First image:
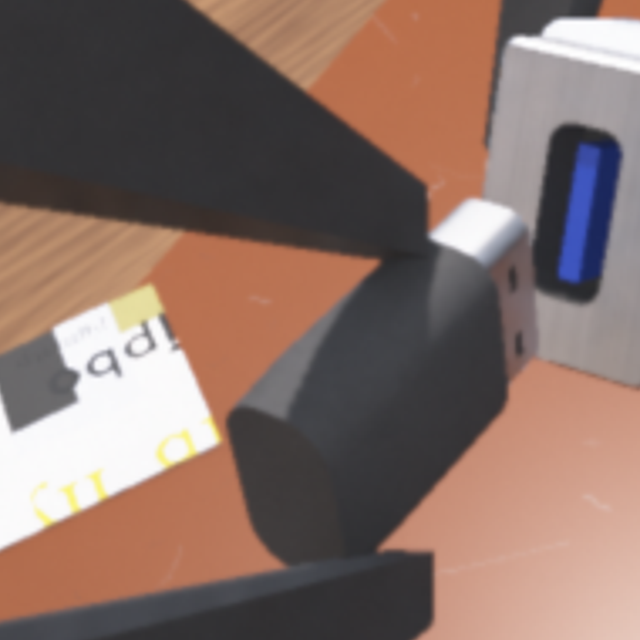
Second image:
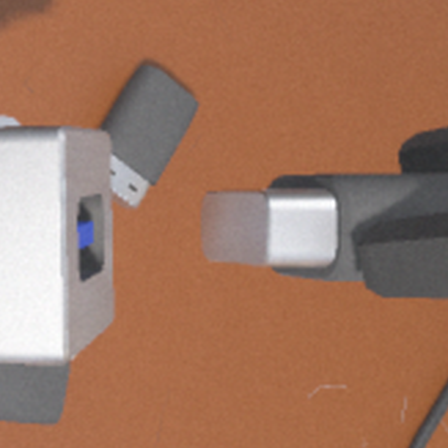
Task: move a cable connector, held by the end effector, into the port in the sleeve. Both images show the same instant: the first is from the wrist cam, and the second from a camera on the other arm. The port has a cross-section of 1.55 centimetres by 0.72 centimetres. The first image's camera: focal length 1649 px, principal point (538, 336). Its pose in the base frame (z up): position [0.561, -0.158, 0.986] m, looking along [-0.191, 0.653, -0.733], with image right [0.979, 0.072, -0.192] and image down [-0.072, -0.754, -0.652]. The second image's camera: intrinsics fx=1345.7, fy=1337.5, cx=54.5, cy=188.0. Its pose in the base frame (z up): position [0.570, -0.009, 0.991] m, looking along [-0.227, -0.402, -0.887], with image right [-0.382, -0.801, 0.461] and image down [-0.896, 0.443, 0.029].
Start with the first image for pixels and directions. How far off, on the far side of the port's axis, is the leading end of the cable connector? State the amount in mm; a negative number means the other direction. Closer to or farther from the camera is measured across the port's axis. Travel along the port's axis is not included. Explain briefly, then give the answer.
The first image: leading end at (501, 279), port at (574, 214)
The second image: leading end at (232, 227), port at (91, 235)
Let g be the gap along the axis, d the offset away from the first image's camera, and s the offset downward in the first image
s ≈ 3.7 mm
In the first image it looks 6.8 mm out along the axis: 0.48 g + 0.88 d - 0.02 s = 6.8
In the second image it looks 12.5 mm out along the axis: 0.99 g + 0.07 d + 0.13 s = 12.5
Solving: g = 12.1 mm, d = 1.2 mm
=> 1.2

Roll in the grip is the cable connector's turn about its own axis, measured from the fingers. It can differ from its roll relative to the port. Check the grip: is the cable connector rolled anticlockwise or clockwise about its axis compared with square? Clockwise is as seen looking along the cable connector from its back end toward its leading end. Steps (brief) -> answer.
Across its leading end, its midline runs from (467, 267) to (536, 290)
Square in the fingers, that would run from (471, 281) to (532, 276)
So it's rolled about 24° clockwise
=> Clockwise

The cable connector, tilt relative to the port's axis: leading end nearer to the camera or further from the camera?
Nearer
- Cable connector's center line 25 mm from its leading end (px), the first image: (312, 473)
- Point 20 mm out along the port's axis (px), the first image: (451, 243)
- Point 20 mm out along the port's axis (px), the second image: (323, 234)
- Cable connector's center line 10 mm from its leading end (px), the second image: (333, 226)
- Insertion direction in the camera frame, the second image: [-0.98, 0.01, 0.18]
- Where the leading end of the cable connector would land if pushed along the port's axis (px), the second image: (98, 228)
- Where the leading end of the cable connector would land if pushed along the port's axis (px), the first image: (572, 259)

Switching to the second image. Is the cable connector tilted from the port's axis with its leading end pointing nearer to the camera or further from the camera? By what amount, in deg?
Nearer, 27 degrees

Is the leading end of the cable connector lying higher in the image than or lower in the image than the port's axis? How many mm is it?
Higher, 0.7 mm
